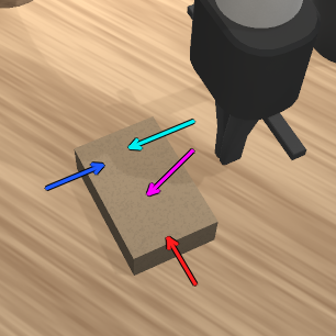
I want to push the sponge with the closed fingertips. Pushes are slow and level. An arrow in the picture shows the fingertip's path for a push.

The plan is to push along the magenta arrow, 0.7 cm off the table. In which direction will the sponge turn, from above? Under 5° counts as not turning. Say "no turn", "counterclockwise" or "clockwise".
no turn
